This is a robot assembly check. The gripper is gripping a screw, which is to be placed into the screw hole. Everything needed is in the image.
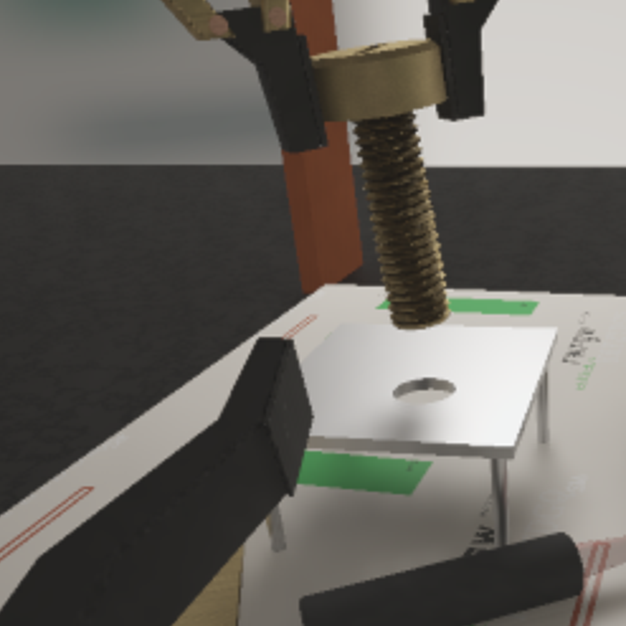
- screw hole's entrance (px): [424, 390]
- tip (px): [421, 319]
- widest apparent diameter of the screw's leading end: 56 px
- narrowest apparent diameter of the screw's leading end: 19 px
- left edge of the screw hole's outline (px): [392, 393]
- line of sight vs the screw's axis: 70°
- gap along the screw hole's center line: 21.9 mm
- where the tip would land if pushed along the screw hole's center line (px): [426, 381]

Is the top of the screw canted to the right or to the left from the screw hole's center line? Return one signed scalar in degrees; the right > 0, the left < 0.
-5

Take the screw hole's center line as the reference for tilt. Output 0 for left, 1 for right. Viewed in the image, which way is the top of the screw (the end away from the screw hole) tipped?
0

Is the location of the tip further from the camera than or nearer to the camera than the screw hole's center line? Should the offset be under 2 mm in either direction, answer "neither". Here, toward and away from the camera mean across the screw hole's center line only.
further

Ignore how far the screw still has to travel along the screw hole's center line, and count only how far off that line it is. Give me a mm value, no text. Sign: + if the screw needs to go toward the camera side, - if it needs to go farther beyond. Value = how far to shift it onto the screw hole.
7.3

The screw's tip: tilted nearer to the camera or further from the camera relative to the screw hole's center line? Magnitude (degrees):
further, 1°
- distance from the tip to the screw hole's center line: 7.3 mm
